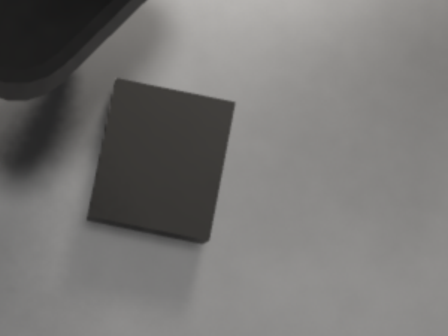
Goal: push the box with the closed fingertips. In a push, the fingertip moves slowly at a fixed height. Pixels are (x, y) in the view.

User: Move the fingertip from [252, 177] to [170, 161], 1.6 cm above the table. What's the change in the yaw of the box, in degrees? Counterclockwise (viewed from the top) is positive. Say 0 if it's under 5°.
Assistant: 0
